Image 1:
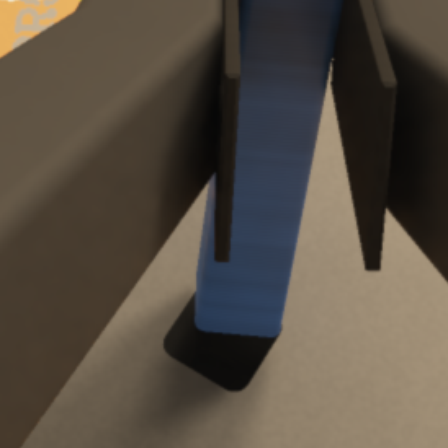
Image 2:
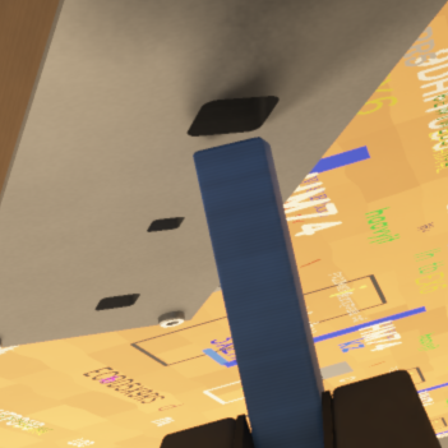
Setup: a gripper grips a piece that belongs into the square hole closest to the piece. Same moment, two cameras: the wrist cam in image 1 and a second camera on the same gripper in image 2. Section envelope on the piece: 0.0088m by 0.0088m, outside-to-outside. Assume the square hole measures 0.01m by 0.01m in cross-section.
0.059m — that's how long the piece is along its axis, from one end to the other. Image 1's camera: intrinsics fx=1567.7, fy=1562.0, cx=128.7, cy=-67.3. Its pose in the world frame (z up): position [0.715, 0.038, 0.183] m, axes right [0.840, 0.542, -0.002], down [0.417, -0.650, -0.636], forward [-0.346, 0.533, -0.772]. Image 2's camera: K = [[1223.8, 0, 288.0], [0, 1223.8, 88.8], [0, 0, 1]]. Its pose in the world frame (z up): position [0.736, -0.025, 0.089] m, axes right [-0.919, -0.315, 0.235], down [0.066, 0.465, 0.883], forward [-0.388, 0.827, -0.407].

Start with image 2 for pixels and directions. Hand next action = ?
Swing the piece's tail end 14.8 degrees toward the viewer, pivoting on its tip. Roll it 29.0 degrees clockwise, as seen from its tail end. Shift the piece 0.10 cm to the right and 0.25 cm toward the viewer. Then guide it straight in.
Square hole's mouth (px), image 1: [222, 334]
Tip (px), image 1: [237, 302]
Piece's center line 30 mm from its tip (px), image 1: [272, 89]
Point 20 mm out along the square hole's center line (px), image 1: [232, 243]
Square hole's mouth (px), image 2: [232, 116]
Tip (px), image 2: [231, 147]
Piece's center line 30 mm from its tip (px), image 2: [284, 389]
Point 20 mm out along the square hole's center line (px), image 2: [269, 269]
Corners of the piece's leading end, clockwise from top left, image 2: [190, 152], [261, 135], [270, 142], [203, 158]
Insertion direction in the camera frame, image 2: [-0.23, -0.88, 0.41]
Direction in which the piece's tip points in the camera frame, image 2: [-0.22, -0.96, 0.16]
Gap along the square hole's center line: 0.29 cm
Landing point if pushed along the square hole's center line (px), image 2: [226, 126]
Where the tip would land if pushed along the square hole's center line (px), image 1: [236, 315]
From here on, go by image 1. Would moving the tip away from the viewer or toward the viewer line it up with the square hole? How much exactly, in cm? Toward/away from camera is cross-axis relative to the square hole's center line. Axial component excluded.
Toward, 0.24 cm
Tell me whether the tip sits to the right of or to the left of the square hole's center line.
Right
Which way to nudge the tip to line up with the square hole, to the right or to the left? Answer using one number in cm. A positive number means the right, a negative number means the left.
-0.12
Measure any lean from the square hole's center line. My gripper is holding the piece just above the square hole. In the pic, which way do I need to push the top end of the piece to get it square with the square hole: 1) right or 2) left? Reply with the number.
2
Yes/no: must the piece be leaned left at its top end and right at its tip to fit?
yes
